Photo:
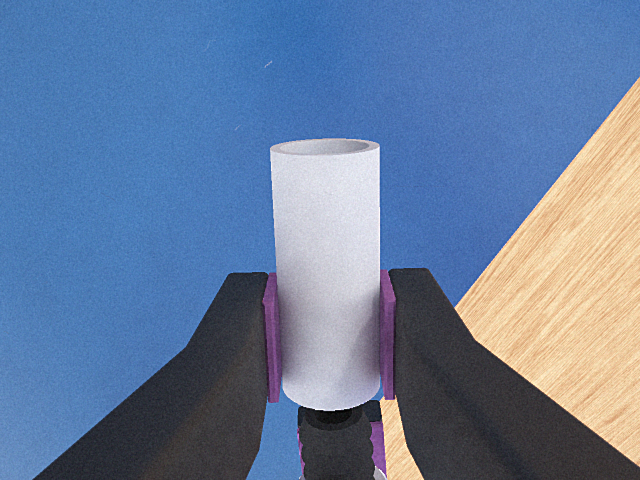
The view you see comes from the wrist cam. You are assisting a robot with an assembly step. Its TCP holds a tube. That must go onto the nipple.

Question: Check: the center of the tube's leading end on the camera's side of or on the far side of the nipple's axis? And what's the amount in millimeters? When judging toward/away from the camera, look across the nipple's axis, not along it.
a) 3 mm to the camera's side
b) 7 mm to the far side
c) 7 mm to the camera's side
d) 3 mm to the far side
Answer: a

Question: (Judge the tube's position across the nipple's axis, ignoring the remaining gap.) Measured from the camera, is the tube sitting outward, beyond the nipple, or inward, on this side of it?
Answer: Inward

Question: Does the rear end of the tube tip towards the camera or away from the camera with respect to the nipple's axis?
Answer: away

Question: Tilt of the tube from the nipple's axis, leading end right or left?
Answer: left
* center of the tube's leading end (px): (331, 384)
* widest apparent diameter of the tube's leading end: 97 px
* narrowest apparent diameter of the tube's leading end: 50 px
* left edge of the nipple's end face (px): (304, 415)
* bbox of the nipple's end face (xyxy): [304, 396, 362, 430]
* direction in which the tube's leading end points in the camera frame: [0.03, 0.96, 0.30]
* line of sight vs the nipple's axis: 55°
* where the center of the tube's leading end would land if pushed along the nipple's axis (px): (334, 420)
